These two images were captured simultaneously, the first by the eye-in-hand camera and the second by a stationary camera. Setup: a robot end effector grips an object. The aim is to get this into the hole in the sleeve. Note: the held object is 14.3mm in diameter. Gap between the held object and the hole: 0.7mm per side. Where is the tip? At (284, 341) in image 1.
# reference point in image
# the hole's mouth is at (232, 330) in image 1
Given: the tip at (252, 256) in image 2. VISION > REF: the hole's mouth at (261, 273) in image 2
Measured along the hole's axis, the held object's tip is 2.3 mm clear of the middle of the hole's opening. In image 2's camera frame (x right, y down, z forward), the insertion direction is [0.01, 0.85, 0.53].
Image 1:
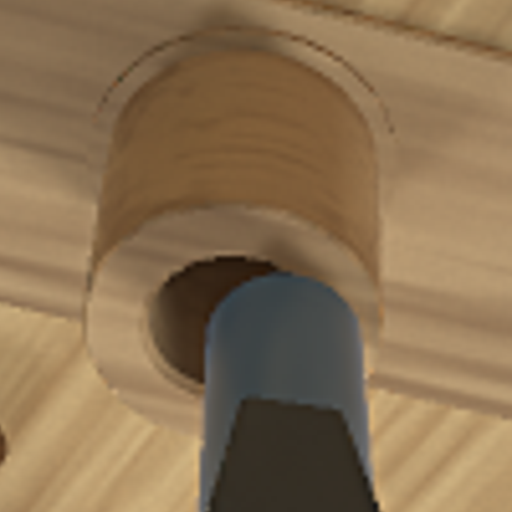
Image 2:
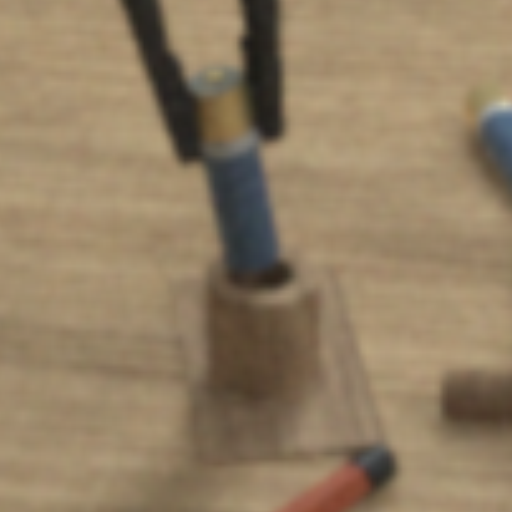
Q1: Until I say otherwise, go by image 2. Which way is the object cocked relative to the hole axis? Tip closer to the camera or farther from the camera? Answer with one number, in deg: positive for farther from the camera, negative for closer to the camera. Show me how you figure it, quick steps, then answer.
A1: If it were straight, the object would be seen about 58° from end-on
It's seen about 57° from end-on
Its tail end leans 58 - 57 = 1° closer to the camera, so its tip points farther from the camera
Answer: 1
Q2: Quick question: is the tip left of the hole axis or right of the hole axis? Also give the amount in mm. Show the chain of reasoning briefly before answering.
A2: Tip at (252, 256), hole at (261, 273)
Gap along the axis ≈ 2.3 mm
Pushed straight in, it lands at (252, 264)
Its miss has a component of 9.5 px left
Scale that way ≈ 4.11 px/mm
Offset = 9.5 / 4.11 = 2.3 mm
Answer: 2.3 mm left
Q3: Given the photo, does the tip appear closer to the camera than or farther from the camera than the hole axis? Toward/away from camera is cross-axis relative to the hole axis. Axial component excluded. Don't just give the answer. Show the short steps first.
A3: Image 2: tip at (252, 256), hole at (261, 273)
Image 1: tip at (284, 341), hole at (232, 330)
Let g be the gap along the axis, d the offset away from image 2's camera, and s the offset to the right in image 2
s ≈ -2.3 mm
In image 2 it looks 4.3 mm out along the axis: 0.85 g + 0.53 d = 4.3
In image 1 it looks 4.8 mm across the axis (right is positive): 0.95 d - 0.31 s = 4.8
Solving: g = 2.4 mm, d = 4.3 mm
Answer: Farther
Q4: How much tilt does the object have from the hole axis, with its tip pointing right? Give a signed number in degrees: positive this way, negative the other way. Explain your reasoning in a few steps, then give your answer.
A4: Tip at (252, 256)
50 mm back along its center line: (215, 79)
If it were straight, that would be at (247, 73)
The difference has a component of 32.3 px left
At about 4.3 px/mm, that's 32.3 / 4.3 = 7.5 mm
Its tail end leans asin(7.5 / 50) = 9° that way, so its tip points right
Answer: 9
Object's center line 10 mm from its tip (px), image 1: (285, 395)
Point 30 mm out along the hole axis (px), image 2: (259, 165)
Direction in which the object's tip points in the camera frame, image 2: [0.16, 0.82, 0.55]
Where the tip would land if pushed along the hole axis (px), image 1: (284, 326)
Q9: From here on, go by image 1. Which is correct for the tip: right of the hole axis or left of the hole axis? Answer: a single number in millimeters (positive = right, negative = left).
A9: 4.8
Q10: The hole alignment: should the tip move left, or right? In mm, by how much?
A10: 4.8 mm left
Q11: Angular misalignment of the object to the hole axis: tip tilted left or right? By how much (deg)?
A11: 1° left
